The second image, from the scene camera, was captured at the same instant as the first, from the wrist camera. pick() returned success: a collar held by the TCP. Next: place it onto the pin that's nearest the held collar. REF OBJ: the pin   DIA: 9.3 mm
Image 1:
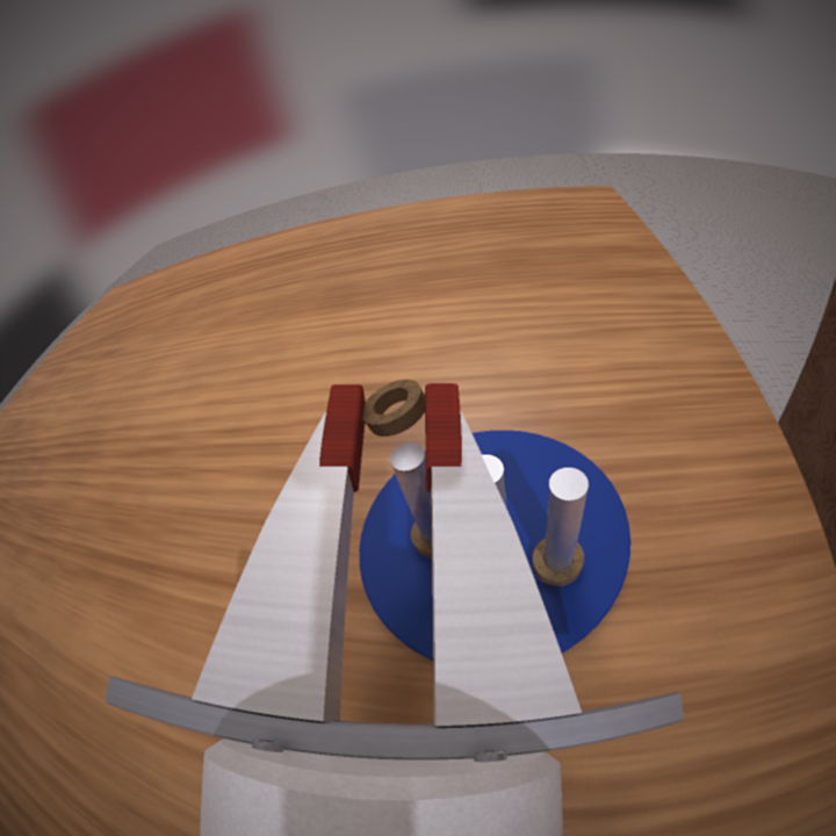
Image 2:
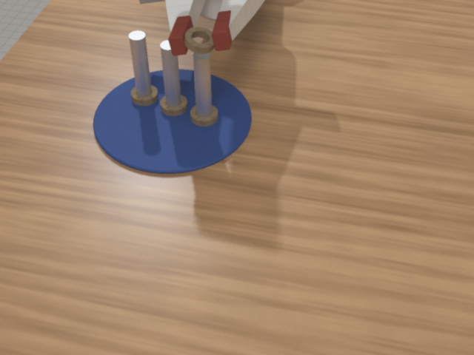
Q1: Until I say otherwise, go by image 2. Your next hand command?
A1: Swing the collar's top 11° to the left and 8° further from the camera, pivoting on its bottom. Shift the collar 0.9 mm to the right and 5.1 mm further from the camera. Then guide it straight on.
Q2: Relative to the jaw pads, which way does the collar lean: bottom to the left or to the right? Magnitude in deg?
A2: Unclear from this view: somewhere between 35° left and 6° left. A closer look or another angle would help.
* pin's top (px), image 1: x=407, y=456
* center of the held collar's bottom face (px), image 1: x=398, y=413
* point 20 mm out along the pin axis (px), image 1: x=387, y=401
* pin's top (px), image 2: x=201, y=54
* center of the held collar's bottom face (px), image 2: x=199, y=43
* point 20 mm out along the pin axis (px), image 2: x=200, y=23
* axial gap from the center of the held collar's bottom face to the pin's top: 10.8 mm
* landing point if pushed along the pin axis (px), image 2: x=200, y=60
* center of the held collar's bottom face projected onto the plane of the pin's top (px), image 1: x=407, y=441
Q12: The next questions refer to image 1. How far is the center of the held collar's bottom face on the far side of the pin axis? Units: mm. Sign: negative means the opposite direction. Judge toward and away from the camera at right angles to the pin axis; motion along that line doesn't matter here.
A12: 4.9
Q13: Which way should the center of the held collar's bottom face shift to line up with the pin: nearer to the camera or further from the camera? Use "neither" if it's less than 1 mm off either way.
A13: nearer
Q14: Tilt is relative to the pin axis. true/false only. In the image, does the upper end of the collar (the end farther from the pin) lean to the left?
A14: true
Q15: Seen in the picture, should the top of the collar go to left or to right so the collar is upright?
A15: right
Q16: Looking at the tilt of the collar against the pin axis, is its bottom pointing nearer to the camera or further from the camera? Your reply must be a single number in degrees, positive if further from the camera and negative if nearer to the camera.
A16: -9
